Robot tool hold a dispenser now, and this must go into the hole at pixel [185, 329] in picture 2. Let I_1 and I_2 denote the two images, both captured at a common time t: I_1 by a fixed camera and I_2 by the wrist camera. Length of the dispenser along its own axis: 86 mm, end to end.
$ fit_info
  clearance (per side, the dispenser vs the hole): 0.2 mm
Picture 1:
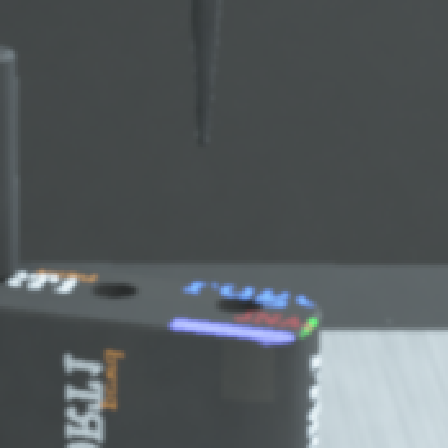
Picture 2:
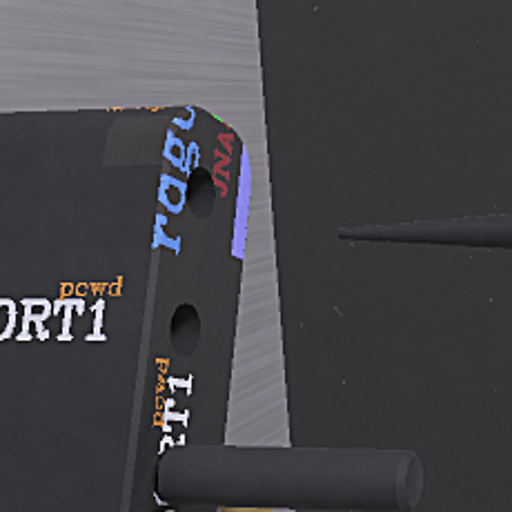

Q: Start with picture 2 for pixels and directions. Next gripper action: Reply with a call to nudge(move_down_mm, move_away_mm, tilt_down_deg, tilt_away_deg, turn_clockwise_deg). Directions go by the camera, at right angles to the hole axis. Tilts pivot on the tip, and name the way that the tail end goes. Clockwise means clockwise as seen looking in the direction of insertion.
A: nudge(15.2, 0.7, 0, -5, 0)
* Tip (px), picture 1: [202, 144]
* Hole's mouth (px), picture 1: [114, 290]
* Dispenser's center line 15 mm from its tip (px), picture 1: [204, 60]
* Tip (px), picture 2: [339, 233]
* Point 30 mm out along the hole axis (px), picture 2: [360, 330]
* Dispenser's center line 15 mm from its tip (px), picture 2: [433, 232]
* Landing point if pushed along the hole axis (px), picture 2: [183, 235]
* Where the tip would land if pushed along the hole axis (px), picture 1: [200, 293]
